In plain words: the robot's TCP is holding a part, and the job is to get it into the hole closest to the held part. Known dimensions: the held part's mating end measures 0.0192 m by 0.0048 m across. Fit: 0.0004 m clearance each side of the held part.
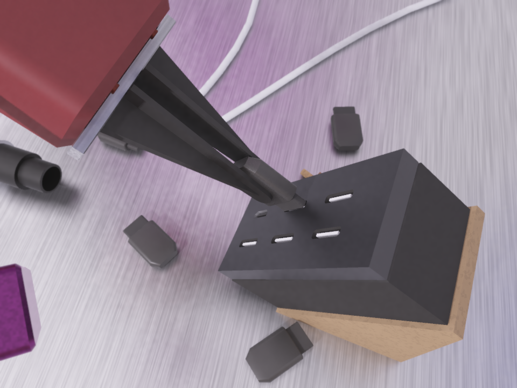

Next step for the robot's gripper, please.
It's lined up and straight, so guide it straight in.
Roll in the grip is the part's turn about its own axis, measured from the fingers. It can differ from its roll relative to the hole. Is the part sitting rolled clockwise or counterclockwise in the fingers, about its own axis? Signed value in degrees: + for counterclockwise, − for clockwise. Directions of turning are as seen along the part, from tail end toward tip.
0
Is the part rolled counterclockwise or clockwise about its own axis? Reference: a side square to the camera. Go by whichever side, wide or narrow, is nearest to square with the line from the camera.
Counterclockwise
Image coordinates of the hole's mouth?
(295, 206)
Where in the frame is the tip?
(294, 206)
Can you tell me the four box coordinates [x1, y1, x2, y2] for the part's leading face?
[284, 200, 306, 211]
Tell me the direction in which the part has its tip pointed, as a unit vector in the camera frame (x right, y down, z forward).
[0.75, 0.54, 0.39]
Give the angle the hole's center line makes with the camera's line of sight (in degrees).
62
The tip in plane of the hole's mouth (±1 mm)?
Yes
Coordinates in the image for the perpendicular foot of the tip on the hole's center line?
(294, 206)
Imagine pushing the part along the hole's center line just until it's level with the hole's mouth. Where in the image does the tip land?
(295, 206)
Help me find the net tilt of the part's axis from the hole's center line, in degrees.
0
